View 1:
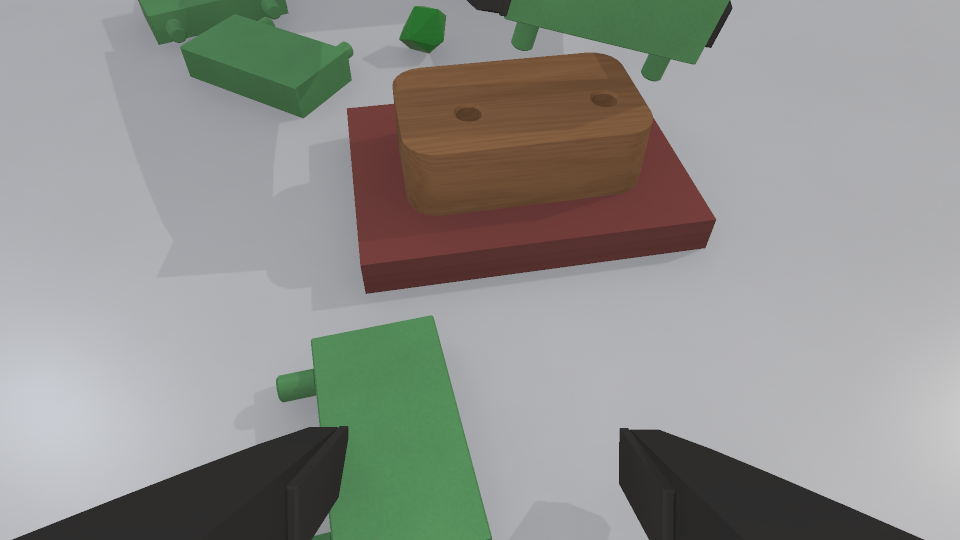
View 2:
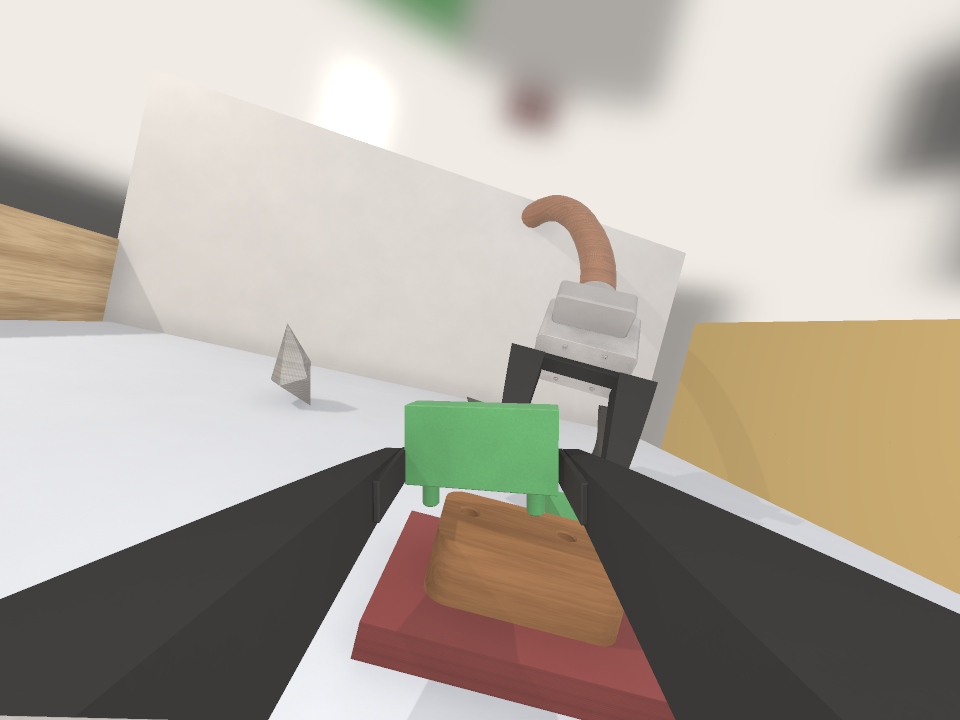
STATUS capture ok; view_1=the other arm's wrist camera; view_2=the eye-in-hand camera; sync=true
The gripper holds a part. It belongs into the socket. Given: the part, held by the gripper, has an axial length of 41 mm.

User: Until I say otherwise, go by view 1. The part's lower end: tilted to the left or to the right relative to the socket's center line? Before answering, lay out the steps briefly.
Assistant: Lower end at (586, 61)
10 mm back along its center line: (599, 30)
If it were straight, that would be at (591, 30)
The difference has a component of 8.0 px to the right
At about 3.47 px/mm, that's 8.0 / 3.47 = 2.3 mm
Its top leans asin(2.3 / 10) = 13° that way, so its lower end points to the left
So: left
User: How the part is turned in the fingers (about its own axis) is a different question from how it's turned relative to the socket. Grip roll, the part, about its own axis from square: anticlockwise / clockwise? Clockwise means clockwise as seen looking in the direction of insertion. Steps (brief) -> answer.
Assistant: Across its lower end, its midline runs from (510, 43) to (659, 78)
Square in the fingers, that would run from (512, 50) to (655, 71)
So it's rolled about 10° clockwise
So: clockwise
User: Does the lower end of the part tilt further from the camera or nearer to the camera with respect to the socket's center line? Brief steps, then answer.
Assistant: Lower end at (586, 61)
10 mm back along its center line: (599, 30)
If it were straight, that would be at (591, 30)
The difference has a component of 1.2 px further from the camera
At about 1.7 px/mm, that's 1.2 / 1.7 = 0.7 mm
Its top leans asin(0.7 / 10) = 4° that way, so its lower end points nearer to the camera
So: nearer
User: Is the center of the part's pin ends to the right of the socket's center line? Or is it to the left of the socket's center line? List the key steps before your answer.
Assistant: Lower end at (586, 61), socket at (537, 105)
Gap along the axis ≈ 6.7 mm
Pushed straight in, it lands at (584, 81)
Its miss has a component of 43.1 px to the right
Scale that way ≈ 3.32 px/mm
Offset = 43.1 / 3.32 = 13.0 mm
So: right
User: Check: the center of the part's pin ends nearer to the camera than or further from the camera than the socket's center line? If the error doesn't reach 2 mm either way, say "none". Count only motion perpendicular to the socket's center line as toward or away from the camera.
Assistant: further
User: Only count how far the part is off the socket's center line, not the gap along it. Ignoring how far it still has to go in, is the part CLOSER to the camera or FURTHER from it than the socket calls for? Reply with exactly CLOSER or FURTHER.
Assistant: FURTHER
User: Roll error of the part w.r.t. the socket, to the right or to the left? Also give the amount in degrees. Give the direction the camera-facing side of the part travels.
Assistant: 10° left
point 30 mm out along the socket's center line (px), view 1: (546, 7)
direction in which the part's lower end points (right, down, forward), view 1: [-0.25, 0.67, 0.70]
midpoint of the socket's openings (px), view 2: (518, 523)
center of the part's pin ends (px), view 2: (481, 508)
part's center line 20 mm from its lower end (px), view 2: (481, 457)
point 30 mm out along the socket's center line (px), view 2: (536, 454)
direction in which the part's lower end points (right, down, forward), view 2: [0.00, 1.00, 0.03]
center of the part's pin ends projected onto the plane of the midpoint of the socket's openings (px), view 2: (477, 524)
